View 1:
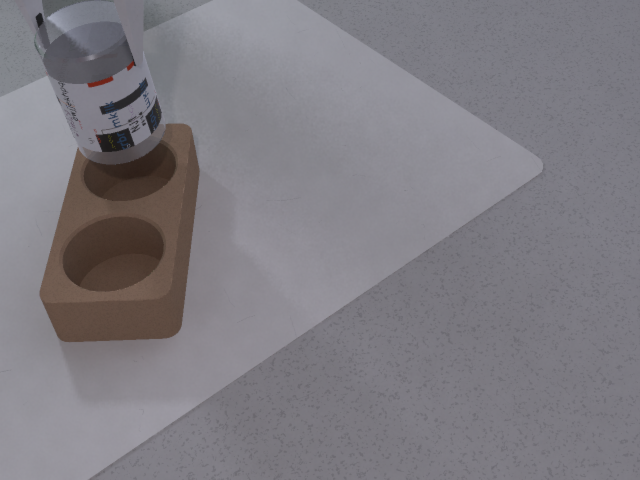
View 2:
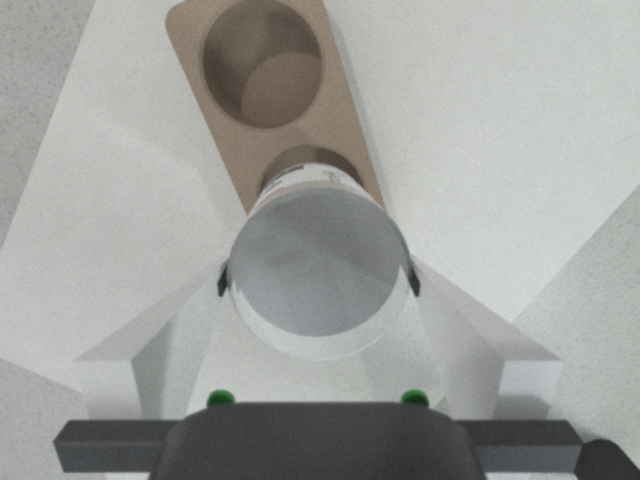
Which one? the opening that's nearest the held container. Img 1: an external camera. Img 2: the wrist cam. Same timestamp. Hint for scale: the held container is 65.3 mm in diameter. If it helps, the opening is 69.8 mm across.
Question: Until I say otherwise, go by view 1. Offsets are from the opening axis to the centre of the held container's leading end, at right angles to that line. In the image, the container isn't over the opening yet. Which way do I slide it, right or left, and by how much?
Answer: Left, 1.3 mm
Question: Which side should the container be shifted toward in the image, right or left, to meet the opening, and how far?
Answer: Left, 1.3 mm
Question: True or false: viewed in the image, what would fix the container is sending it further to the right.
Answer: False
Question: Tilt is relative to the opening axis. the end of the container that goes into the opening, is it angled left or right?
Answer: right
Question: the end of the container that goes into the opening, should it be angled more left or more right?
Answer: left
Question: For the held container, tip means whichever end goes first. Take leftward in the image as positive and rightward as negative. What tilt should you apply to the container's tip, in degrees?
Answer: 4°
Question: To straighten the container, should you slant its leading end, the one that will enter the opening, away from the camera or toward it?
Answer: toward
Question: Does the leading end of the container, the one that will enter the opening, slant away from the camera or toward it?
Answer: away
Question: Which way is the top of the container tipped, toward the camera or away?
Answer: toward
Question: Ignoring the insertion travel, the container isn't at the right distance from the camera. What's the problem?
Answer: It's too far from the camera.
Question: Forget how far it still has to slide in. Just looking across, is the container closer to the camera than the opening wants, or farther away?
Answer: farther away
